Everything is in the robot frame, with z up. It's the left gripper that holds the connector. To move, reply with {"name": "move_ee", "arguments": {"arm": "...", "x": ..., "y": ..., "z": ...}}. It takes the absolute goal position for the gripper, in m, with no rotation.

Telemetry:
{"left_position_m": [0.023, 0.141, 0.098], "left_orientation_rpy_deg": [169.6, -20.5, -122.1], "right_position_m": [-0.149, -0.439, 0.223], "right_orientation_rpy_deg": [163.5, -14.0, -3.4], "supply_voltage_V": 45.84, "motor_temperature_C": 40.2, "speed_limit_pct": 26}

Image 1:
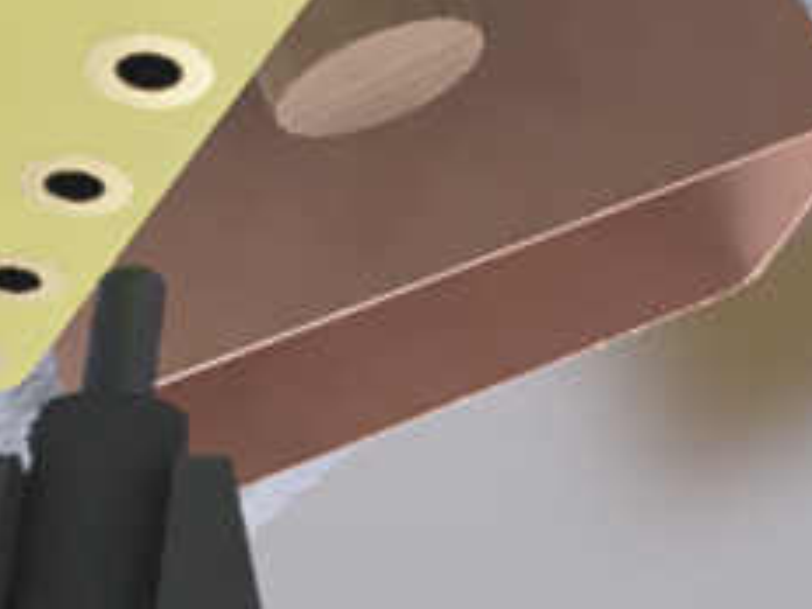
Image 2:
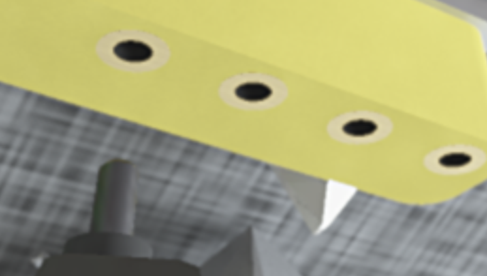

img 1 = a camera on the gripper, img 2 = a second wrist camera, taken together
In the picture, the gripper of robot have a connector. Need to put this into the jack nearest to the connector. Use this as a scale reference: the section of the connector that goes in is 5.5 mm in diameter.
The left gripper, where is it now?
[0.023, 0.141, 0.098]
